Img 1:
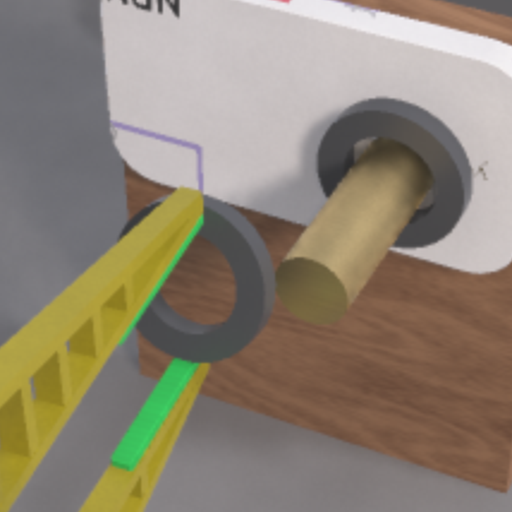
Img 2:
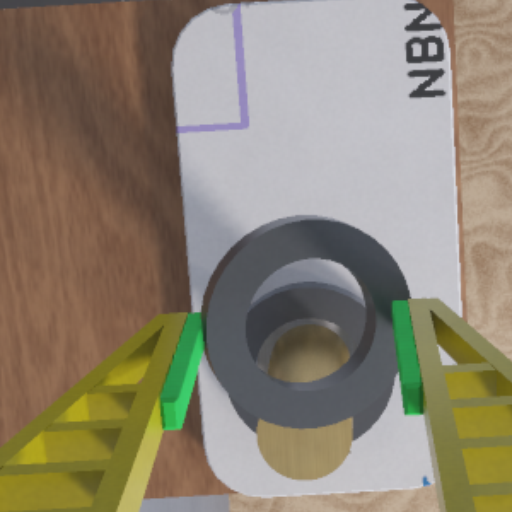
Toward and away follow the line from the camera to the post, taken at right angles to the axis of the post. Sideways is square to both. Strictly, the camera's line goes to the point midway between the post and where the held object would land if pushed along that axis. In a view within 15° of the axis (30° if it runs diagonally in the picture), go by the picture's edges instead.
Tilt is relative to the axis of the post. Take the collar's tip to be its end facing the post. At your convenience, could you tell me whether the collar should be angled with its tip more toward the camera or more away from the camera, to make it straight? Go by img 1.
Toward
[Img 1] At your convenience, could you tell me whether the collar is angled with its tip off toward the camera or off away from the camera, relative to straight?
Away
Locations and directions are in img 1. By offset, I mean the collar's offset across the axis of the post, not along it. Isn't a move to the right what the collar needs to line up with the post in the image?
Yes
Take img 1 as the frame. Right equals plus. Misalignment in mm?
-17.0 mm
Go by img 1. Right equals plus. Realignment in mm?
17.0 mm
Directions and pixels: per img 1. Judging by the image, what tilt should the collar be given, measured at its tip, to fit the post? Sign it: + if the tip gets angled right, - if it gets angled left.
-8°
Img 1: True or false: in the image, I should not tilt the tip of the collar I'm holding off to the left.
False
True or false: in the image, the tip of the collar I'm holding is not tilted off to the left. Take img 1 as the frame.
True
